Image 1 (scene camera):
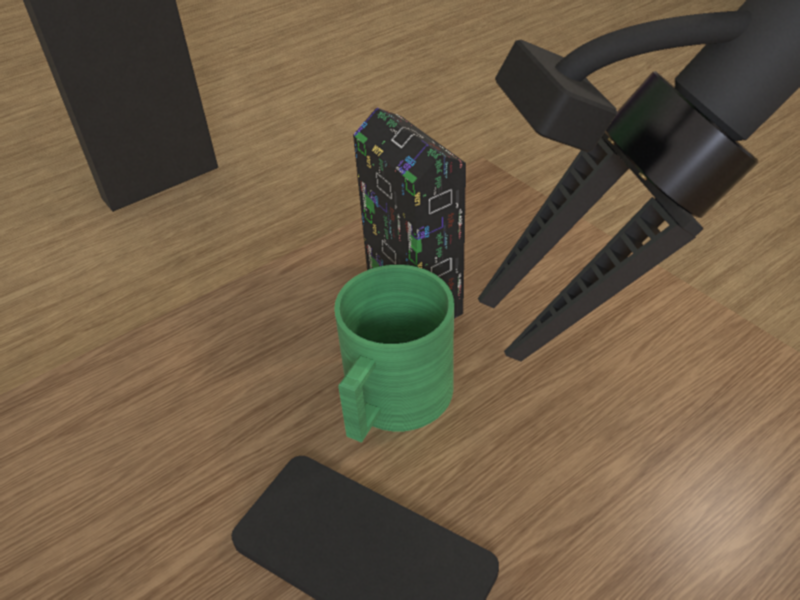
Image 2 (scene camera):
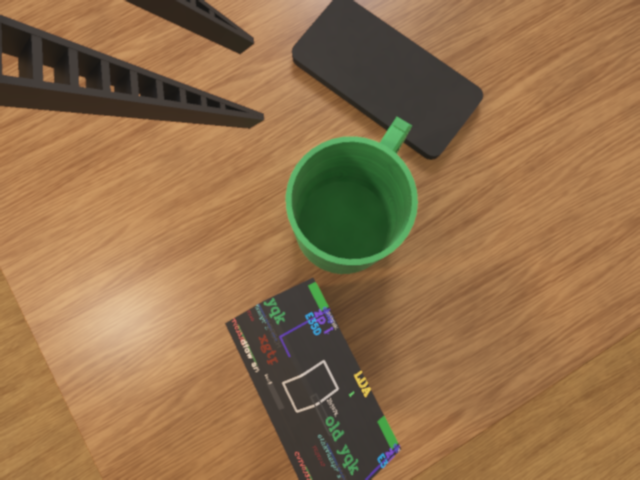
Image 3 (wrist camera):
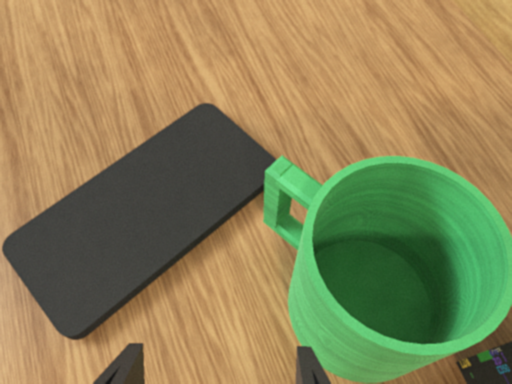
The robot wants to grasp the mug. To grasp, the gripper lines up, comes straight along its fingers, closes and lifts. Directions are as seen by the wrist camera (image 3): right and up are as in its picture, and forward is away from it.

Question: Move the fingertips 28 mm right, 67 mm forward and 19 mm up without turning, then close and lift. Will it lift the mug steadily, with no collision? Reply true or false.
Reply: true
